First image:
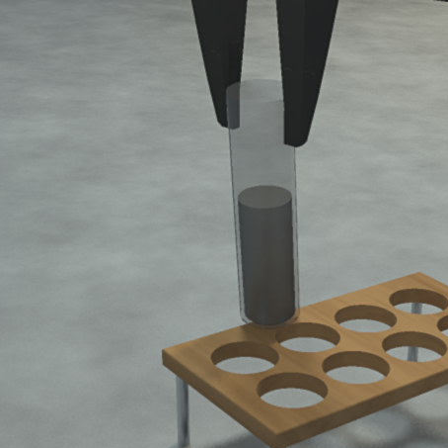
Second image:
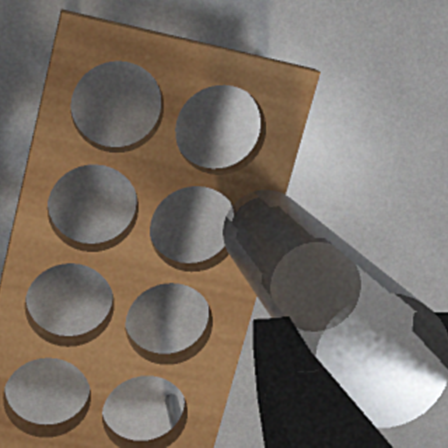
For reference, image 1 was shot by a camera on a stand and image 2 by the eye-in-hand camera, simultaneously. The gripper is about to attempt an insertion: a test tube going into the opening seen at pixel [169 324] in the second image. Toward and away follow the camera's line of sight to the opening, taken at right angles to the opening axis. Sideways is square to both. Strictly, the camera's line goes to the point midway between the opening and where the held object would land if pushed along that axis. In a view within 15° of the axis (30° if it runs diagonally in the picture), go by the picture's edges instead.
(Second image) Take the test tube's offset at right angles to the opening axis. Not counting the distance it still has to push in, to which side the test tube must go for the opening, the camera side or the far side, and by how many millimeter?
To the far side, 16.2 mm.
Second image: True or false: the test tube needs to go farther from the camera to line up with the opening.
True
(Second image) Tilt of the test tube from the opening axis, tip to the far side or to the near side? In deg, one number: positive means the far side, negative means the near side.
6
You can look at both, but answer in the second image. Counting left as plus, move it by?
37.2 mm
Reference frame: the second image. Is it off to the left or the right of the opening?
right
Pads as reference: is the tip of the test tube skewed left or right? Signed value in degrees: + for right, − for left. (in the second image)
1
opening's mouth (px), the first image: (365, 318)
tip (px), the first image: (270, 314)
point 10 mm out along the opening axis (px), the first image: (366, 296)
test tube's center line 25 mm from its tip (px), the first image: (267, 261)
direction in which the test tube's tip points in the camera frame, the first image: [-0.01, 0.84, 0.55]
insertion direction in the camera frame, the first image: [-0.05, 0.88, 0.47]
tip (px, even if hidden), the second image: (264, 230)
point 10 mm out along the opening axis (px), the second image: (173, 339)
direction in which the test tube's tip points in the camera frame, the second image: [-0.06, -0.10, 0.99]
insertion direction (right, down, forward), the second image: [-0.08, -0.20, 0.98]
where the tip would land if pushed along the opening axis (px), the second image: (261, 226)
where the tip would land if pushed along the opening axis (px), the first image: (270, 322)
